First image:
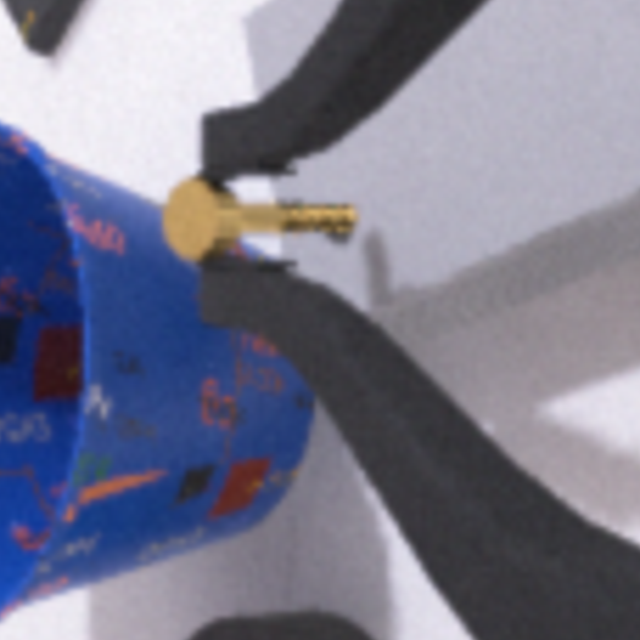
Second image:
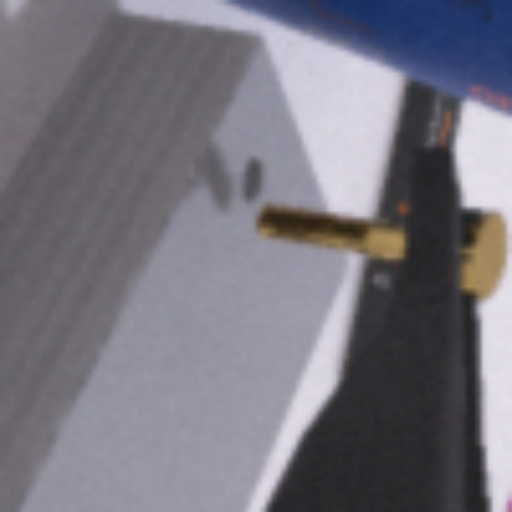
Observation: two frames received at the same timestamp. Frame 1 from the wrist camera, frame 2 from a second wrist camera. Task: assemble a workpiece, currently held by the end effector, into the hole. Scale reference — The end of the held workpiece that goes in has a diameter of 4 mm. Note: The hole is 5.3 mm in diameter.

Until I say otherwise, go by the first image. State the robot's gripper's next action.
Swing the workpiece's back end 6° up in the image and 5° farther from the camera, pivoting on its tip. Move the workpiece 1.4 mm down in the image and 5.9 mm farther from the camera. Then guide it straight in.
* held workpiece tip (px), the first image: (347, 218)
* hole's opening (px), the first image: (337, 227)
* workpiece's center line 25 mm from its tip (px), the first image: (209, 218)
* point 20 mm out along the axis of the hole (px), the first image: (224, 210)
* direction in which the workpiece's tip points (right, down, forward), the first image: [0.71, 0.00, 0.70]
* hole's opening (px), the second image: (254, 179)
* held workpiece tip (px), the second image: (264, 220)
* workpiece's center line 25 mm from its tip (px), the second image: (464, 252)
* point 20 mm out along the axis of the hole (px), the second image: (412, 209)
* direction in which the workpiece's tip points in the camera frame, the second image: [-0.90, -0.09, 0.42]
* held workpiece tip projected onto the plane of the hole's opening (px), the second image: (231, 213)
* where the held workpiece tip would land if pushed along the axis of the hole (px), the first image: (370, 221)
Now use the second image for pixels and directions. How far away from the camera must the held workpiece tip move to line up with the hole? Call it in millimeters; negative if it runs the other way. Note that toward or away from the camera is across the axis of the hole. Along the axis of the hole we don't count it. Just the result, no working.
+4.2
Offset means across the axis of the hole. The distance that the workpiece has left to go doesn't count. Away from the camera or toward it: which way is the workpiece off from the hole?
toward
